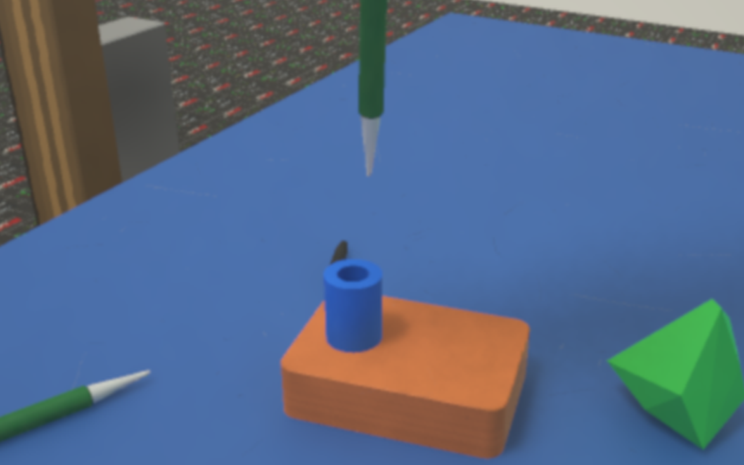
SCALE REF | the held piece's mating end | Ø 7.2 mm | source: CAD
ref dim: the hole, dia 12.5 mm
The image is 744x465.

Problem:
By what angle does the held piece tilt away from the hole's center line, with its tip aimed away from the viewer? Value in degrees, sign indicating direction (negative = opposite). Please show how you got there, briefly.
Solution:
If it were straight, the held piece would be seen about 66° from end-on
It's seen about 60° from end-on
Its upper end leans 66 - 60 = 6° toward the viewer, so its tip points away from the viewer
So: 6
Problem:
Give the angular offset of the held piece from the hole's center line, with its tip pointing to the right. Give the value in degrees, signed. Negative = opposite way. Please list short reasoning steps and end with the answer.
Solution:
Tip at (369,175)
50 mm back along its center line: (372,43)
If it were straight, that would be at (368,38)
The difference has a component of 3.9 px to the right
At about 3.02 px/mm, that's 3.9 / 3.02 = 1.3 mm
Its upper end leans asin(1.3 / 50) = 1° that way, so its tip points to the left
So: -1
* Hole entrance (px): (353,273)
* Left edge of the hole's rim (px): (336,273)
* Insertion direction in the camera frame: [-0.03, 0.88, 0.47]
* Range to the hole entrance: 33.6 cm
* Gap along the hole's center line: 40.8 mm
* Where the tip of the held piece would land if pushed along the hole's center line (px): (369,272)
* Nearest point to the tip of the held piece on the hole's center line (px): (351,176)
